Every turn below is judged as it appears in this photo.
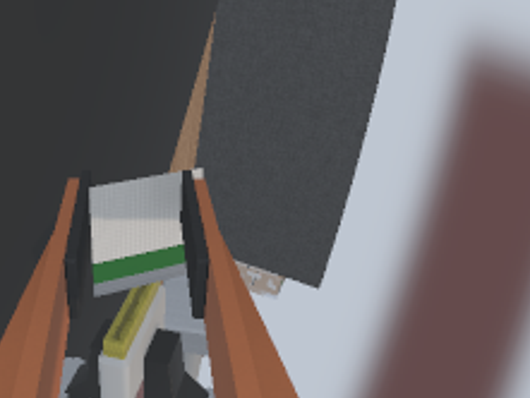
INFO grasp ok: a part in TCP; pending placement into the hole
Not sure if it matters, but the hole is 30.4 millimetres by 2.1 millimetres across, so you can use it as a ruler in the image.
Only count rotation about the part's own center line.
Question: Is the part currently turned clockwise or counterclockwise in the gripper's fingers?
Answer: counterclockwise
